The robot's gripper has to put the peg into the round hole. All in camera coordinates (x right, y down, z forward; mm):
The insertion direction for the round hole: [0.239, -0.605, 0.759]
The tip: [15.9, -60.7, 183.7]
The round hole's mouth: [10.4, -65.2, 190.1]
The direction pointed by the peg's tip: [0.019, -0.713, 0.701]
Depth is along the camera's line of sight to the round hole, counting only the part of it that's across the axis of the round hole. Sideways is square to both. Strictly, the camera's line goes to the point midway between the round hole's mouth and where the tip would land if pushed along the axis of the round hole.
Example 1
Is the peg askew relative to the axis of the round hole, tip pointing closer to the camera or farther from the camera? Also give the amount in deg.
Closer, 1°
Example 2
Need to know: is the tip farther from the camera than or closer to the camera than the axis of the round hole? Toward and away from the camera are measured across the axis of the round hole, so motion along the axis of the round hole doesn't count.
Closer
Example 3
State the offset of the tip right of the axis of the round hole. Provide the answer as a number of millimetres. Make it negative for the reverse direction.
6.4
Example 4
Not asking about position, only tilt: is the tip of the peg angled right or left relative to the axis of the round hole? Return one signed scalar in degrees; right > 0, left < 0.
-14
